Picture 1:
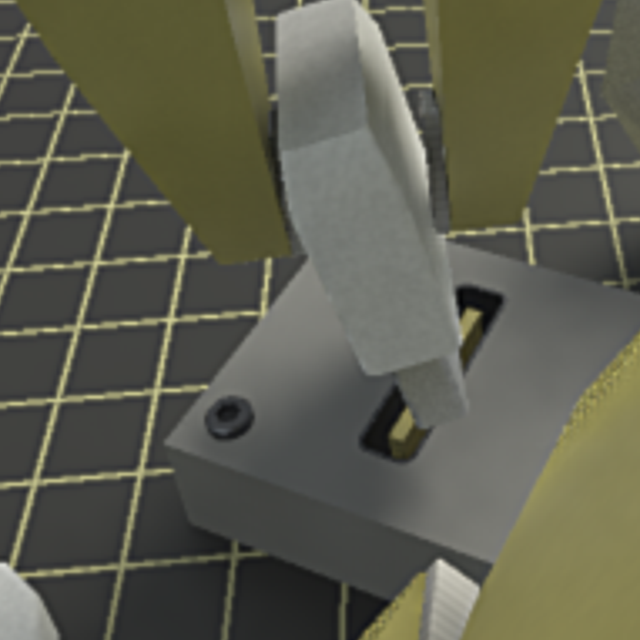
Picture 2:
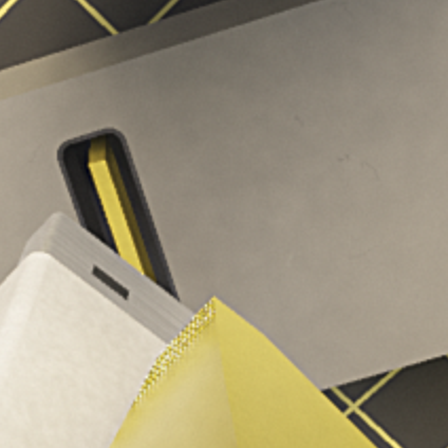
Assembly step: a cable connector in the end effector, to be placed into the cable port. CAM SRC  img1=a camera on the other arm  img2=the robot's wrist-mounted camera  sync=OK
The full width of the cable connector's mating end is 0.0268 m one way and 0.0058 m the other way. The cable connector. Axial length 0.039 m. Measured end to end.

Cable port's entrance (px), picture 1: [436, 366]
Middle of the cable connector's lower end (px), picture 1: [430, 333]
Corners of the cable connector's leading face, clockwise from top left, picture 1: [395, 261], [440, 248], [470, 417], [417, 433]
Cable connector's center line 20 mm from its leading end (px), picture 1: [378, 210]
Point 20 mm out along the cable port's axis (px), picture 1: [422, 246]
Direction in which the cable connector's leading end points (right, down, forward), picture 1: [0.22, 0.76, 0.61]
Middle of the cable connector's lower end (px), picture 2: [145, 307]
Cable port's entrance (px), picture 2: [128, 255]
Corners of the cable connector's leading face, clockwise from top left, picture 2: [58, 207], [266, 367], [227, 401], [22, 245]
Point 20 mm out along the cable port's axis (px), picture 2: [129, 343]
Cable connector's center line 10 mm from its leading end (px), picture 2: [133, 368]
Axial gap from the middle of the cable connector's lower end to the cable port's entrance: 9 mm
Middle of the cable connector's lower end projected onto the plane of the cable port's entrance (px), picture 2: [143, 271]
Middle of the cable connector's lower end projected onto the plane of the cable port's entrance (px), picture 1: [435, 383]
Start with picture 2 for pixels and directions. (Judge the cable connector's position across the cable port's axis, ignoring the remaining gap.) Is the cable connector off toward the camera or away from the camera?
away from the camera
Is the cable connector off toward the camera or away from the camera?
away from the camera
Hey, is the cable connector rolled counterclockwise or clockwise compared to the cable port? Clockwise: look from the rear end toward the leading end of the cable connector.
Counterclockwise
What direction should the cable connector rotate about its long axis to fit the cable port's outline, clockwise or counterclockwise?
Clockwise
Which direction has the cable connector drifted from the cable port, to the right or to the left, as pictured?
It has drifted to the right.
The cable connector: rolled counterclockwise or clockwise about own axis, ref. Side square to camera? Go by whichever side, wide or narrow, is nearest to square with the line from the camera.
Clockwise
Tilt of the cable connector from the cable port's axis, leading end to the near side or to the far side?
Near side
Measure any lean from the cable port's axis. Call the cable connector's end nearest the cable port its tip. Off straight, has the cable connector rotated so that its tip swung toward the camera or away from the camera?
Toward the camera
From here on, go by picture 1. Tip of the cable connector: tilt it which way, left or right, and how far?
11° to the left
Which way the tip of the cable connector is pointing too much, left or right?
It points too much to the right.
